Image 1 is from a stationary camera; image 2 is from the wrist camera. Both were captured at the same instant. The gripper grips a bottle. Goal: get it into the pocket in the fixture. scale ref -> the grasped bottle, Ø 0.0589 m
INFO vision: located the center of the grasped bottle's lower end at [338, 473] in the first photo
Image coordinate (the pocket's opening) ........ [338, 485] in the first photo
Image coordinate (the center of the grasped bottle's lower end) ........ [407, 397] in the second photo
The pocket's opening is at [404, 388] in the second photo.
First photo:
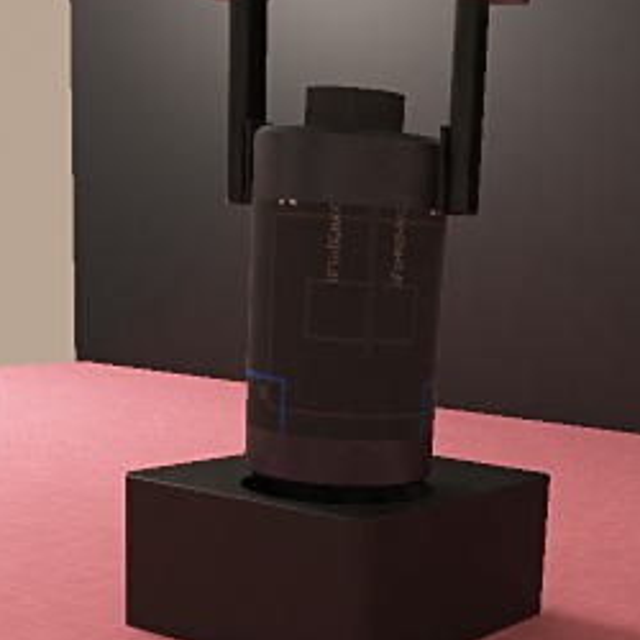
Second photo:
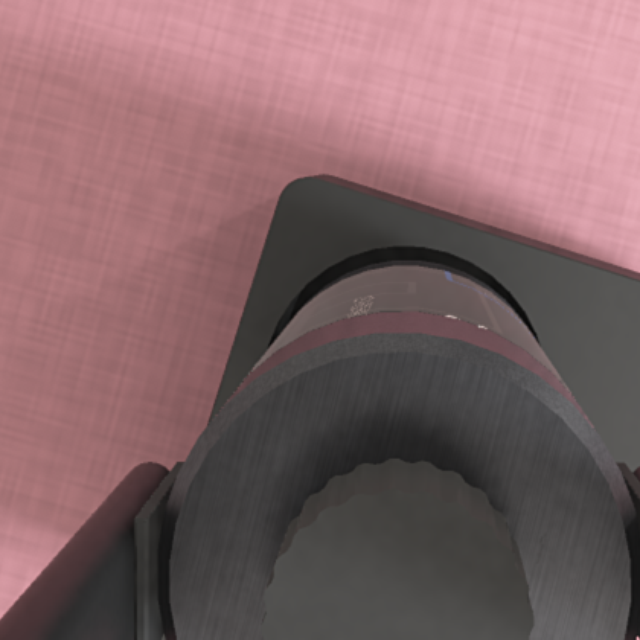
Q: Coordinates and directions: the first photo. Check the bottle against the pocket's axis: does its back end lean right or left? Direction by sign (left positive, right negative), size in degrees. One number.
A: -1
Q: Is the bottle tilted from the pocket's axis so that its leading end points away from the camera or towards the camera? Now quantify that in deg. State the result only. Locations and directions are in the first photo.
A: 0 degrees
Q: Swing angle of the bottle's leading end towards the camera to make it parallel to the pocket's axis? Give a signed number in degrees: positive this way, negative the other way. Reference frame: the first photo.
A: 0
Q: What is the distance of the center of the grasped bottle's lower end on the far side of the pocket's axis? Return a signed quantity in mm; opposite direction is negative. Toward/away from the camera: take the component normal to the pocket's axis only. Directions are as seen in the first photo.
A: 1.3
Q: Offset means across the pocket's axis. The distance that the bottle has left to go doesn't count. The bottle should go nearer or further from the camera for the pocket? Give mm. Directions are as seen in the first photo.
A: Nearer, 1.3 mm.
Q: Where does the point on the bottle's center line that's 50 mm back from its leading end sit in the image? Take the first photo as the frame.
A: [345, 313]
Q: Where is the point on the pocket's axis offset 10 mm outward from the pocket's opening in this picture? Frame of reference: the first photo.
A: [339, 454]
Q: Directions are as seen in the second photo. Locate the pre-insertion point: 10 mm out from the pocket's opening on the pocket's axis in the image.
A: [404, 398]
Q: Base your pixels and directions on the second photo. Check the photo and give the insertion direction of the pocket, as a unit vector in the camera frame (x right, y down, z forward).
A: [0.01, -0.01, 1.00]
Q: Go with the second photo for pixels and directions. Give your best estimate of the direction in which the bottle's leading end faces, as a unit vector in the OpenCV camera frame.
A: [0.02, -0.01, 1.00]
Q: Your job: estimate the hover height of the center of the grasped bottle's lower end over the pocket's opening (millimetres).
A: 3.6 mm
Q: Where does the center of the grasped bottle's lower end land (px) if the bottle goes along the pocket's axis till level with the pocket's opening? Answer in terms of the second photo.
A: [407, 393]
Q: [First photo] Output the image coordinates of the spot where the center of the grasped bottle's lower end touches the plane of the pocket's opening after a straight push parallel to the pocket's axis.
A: [337, 484]
